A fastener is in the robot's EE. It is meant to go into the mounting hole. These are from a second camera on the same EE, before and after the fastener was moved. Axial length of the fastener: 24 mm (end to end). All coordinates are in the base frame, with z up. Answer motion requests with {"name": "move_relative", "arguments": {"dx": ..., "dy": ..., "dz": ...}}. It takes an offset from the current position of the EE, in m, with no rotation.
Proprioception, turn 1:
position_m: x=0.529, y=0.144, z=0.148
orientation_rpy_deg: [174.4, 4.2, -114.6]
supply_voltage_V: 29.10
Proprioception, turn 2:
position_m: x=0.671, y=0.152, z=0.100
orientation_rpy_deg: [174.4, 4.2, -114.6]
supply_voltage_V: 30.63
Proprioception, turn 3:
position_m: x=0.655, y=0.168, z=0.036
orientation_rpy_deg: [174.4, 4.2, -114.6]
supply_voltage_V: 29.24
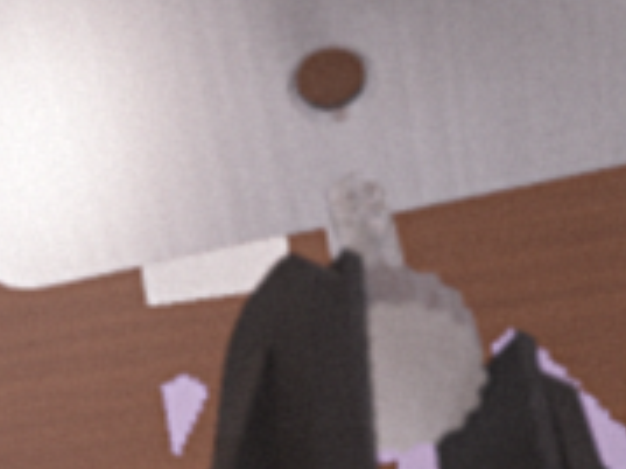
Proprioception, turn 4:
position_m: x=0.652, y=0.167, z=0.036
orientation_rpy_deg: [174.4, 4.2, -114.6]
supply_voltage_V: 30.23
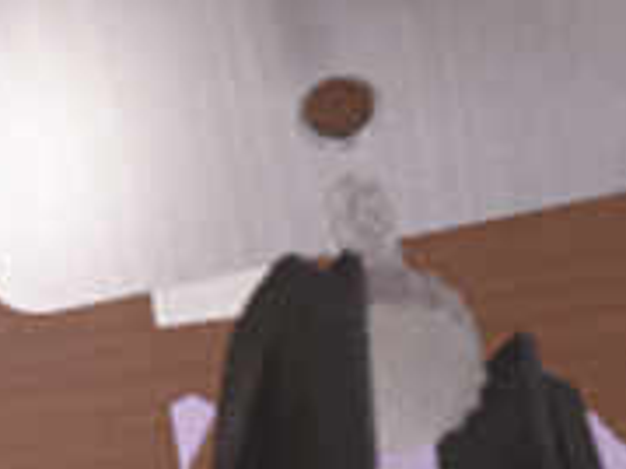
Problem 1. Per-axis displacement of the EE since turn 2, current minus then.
x=-0.019, y=0.015, z=-0.064

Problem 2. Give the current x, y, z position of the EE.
x=0.652, y=0.167, z=0.036
